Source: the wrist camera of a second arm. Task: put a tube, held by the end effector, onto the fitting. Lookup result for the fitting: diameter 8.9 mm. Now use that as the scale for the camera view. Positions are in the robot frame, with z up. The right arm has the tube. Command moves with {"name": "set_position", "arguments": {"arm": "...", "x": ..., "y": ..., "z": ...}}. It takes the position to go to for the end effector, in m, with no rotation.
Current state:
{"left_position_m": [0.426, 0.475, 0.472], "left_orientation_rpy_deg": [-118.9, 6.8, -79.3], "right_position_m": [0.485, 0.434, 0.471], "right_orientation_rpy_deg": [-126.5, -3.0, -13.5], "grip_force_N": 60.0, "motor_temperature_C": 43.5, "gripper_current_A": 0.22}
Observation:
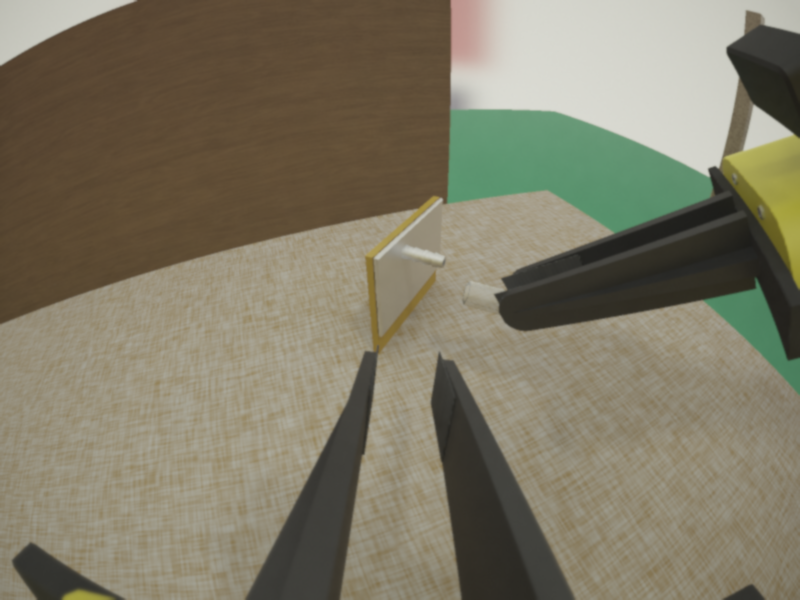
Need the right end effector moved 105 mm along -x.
{"name": "set_position", "arguments": {"arm": "right", "x": 0.380, "y": 0.434, "z": 0.471}}
